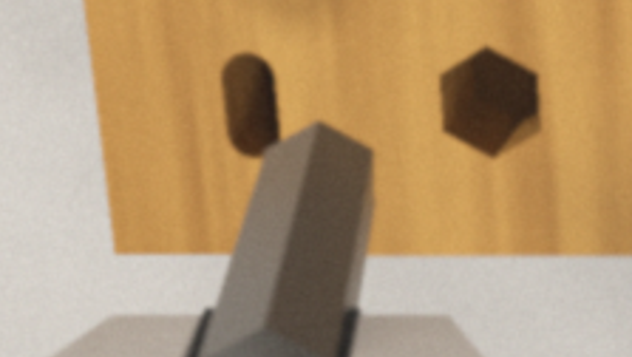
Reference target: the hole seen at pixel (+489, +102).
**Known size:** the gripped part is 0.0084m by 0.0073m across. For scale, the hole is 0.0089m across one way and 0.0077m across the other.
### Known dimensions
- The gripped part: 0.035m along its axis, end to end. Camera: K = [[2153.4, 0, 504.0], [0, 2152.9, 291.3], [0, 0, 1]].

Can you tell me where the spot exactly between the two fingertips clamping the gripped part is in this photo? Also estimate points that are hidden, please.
(284, 342)
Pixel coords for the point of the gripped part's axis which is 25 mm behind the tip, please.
(285, 324)
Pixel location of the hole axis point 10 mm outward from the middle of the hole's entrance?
(461, 136)
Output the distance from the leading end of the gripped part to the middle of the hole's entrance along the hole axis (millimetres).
19 mm
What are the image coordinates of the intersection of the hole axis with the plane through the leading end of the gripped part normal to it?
(431, 170)
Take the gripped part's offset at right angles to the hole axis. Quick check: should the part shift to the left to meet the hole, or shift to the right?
It should shift to the right.
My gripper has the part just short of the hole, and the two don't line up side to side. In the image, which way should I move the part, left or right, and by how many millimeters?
Right, 8 mm
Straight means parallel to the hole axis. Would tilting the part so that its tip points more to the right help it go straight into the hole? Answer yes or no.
yes
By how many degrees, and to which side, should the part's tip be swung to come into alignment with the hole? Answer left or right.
11 degrees, right
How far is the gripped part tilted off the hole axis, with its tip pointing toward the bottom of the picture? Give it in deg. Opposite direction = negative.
-4
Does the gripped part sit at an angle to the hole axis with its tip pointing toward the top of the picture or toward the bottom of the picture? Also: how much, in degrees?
up, 4°
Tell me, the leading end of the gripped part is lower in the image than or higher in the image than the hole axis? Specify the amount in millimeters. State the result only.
lower, 1 mm
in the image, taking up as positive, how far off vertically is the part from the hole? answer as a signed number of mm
-1 mm
